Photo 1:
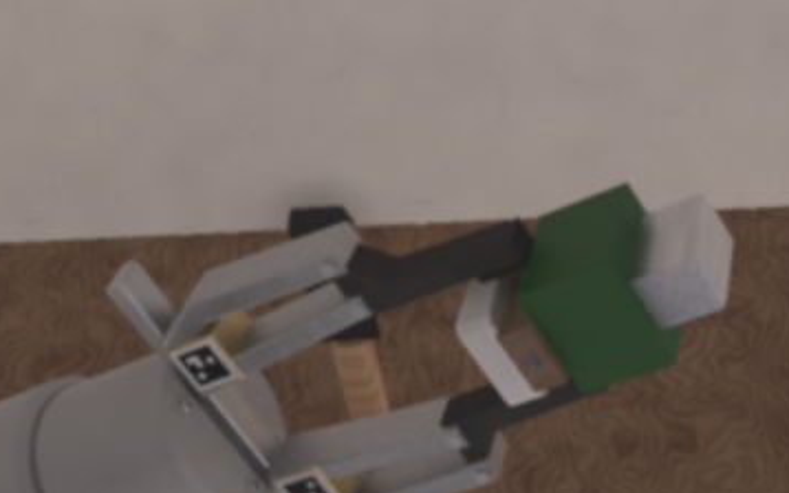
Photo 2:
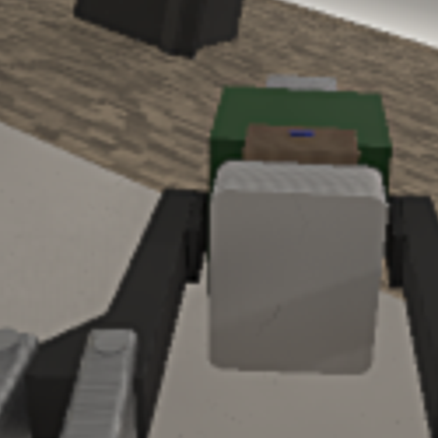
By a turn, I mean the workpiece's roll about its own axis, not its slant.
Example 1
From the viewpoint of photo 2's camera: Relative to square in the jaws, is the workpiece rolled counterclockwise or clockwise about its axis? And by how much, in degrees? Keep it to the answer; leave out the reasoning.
1° clockwise
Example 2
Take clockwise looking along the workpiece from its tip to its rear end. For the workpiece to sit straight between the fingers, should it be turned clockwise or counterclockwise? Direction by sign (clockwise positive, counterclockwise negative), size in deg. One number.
1
